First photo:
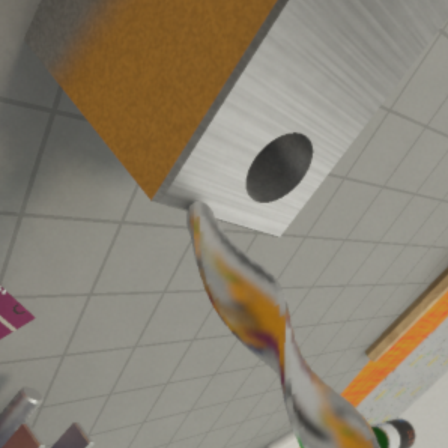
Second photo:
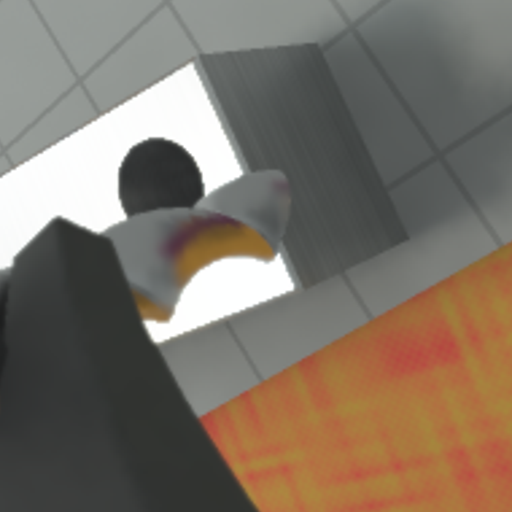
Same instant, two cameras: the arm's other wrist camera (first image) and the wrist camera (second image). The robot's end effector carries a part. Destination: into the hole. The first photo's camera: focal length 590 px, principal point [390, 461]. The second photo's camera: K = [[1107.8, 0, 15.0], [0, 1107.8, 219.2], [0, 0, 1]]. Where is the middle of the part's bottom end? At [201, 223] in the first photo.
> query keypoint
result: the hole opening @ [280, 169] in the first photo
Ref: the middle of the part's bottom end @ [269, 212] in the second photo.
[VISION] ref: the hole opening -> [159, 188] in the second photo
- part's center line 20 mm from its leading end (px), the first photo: [273, 337]
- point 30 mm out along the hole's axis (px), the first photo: [409, 323]
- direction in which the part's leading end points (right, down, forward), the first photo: [-0.53, -0.84, 0.14]
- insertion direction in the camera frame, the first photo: [-0.62, -0.77, 0.13]
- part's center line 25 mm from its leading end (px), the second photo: [165, 261]
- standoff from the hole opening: 0.4 mm
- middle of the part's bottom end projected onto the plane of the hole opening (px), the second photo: [271, 212]
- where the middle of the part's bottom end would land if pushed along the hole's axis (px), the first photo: [200, 221]

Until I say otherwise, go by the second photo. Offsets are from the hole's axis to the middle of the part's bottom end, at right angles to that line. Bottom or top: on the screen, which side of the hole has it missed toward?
bottom

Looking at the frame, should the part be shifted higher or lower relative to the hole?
Higher

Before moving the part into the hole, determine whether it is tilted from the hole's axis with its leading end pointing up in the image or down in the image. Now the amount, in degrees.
2° up

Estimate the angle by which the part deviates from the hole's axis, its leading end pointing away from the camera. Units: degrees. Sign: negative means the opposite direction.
6

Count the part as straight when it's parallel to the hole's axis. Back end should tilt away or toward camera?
away

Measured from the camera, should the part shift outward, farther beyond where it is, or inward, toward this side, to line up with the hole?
Outward

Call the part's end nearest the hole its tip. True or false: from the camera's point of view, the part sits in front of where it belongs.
True

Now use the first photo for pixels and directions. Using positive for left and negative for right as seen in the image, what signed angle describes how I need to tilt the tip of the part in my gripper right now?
6°

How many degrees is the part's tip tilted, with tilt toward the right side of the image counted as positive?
6°
